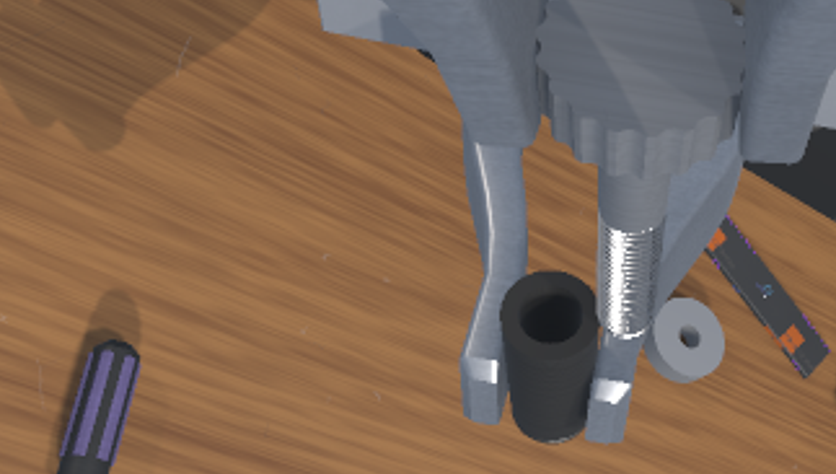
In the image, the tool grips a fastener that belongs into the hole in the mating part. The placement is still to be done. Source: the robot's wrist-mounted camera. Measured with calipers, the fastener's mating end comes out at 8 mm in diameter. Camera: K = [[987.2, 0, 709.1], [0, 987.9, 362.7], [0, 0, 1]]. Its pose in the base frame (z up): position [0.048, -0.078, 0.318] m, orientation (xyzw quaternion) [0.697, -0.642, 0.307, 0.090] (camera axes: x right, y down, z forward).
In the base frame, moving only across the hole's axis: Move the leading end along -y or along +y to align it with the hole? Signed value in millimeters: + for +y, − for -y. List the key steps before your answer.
Move right ≈ -10.2 mm, along [-0.03, -0.91, 0.42]
Move farther from the camera ≈ -0.7 mm, along [1.00, -0.06, -0.06]
y: -10.2 × -0.91 + -0.7 × -0.06 = 9.3 mm
=> 9.3
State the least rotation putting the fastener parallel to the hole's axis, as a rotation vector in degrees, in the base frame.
[2, 0, 0]
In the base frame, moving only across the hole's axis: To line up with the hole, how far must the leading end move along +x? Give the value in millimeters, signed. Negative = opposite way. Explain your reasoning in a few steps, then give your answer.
Move right ≈ -10.2 mm, along [-0.03, -0.91, 0.42]
Move farther from the camera ≈ -0.7 mm, along [1.00, -0.06, -0.06]
x: -10.2 × -0.03 + -0.7 × 1.0 = -0.4 mm
=> -0.4
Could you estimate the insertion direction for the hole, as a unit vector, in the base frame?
[-0.08, -0.42, -0.91]
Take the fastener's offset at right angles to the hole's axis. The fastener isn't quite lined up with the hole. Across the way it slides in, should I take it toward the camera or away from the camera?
toward
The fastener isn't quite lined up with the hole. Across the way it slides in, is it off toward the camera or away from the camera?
away
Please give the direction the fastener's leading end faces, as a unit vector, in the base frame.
[-0.08, -0.45, -0.89]
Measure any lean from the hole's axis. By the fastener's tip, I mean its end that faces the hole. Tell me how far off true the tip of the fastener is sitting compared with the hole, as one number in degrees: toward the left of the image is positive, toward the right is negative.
-2°
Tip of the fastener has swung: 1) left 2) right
2
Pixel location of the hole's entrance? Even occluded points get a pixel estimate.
(550, 314)
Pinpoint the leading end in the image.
(625, 313)
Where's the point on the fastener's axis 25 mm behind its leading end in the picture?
(631, 219)
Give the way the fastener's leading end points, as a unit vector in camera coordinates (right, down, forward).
[-0.11, 0.39, 0.91]
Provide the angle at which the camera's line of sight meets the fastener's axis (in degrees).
26
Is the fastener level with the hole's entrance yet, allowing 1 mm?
Yes
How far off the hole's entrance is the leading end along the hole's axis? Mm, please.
0.3 mm
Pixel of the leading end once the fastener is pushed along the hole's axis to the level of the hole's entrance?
(624, 314)
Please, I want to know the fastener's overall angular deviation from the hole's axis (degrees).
2
